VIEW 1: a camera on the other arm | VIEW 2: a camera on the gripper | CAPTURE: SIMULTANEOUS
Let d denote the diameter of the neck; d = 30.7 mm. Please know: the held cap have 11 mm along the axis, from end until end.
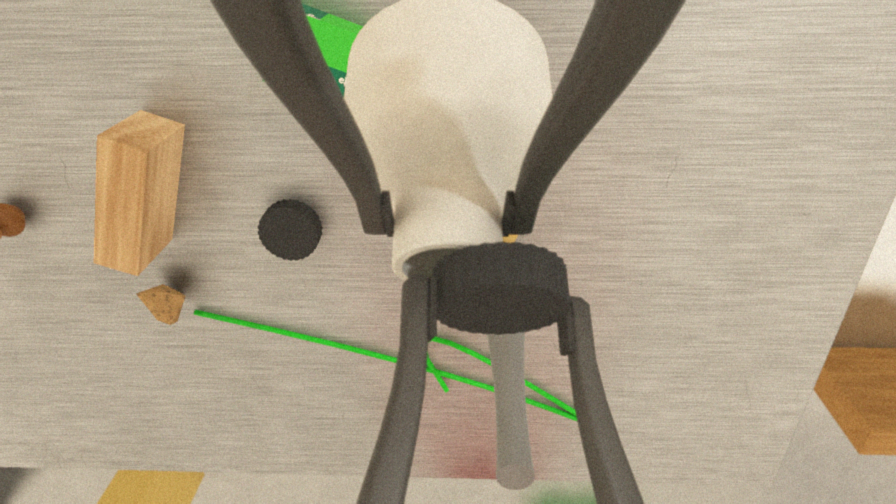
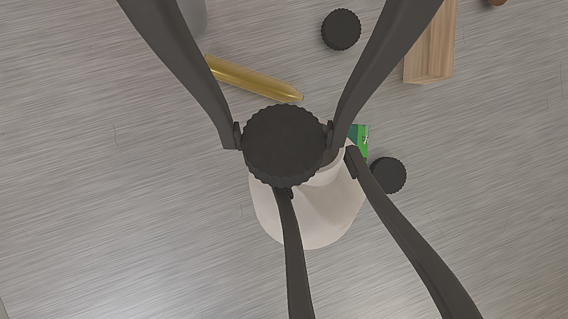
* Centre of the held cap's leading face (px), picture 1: (498, 273)
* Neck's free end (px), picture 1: (447, 269)
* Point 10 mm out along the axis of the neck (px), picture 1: (447, 303)
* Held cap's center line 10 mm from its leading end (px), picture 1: (500, 306)
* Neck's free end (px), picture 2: (312, 144)
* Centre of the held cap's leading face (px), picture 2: (283, 151)
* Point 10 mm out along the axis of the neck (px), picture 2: (314, 133)
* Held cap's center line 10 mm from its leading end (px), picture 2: (283, 140)
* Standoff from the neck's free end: 0.9 mm
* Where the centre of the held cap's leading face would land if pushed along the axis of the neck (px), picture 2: (283, 152)
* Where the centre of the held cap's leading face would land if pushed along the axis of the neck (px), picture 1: (498, 270)
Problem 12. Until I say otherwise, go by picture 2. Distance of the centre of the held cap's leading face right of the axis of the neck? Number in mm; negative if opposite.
-13.0
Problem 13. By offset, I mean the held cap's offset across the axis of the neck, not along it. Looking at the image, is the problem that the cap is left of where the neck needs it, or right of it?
It's left of it.
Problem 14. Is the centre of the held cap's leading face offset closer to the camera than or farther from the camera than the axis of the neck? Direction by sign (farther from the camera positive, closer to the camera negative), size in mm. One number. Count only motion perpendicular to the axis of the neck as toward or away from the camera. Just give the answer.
-5.0
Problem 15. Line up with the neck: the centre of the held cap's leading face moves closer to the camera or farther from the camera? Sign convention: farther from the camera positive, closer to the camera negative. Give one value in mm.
5.0
